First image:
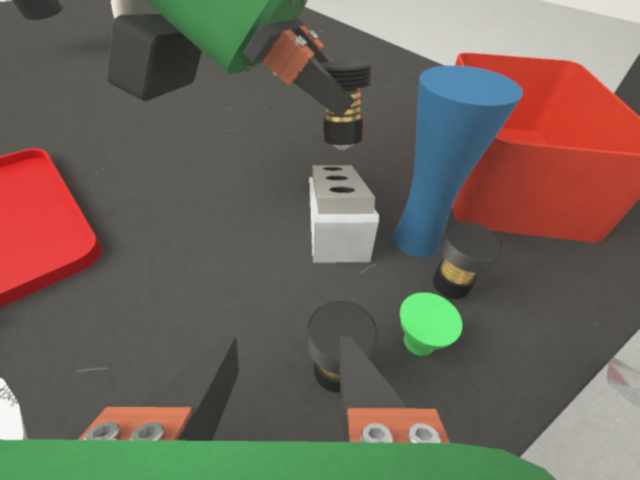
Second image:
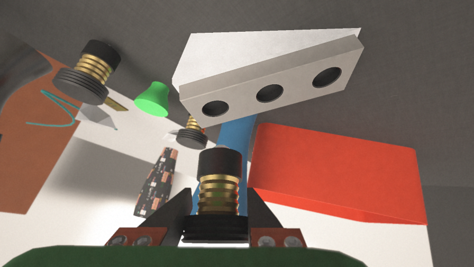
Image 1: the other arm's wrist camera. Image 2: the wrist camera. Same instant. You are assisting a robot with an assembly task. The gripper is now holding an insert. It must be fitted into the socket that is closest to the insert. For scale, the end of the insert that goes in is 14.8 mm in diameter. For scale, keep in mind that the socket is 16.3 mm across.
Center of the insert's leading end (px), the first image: (343, 148)
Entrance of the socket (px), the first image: (342, 189)
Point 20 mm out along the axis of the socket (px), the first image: (343, 159)
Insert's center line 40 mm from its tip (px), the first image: (343, 79)
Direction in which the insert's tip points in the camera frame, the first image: [0.03, 0.83, 0.56]
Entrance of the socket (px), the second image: (215, 109)
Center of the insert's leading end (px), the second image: (221, 146)
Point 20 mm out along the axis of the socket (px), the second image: (220, 136)
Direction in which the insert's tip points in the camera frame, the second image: [0.01, -0.88, 0.48]
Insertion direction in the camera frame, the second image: [-0.19, -0.87, 0.46]
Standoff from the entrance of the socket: 2.68 cm
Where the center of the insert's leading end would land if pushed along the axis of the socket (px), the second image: (214, 109)
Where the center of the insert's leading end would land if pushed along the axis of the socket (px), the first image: (341, 189)
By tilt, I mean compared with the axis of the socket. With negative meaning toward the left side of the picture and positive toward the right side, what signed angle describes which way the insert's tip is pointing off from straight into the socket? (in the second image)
+11°
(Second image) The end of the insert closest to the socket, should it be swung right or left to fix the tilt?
It should be swung left.
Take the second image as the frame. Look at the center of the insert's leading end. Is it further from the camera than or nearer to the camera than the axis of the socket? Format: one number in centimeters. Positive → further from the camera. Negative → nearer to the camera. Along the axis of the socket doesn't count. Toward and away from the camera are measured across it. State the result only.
-0.03
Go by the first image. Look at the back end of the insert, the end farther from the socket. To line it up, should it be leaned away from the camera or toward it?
Away
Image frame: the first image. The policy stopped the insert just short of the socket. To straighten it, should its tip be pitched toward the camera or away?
Its tip should be pitched toward the camera.
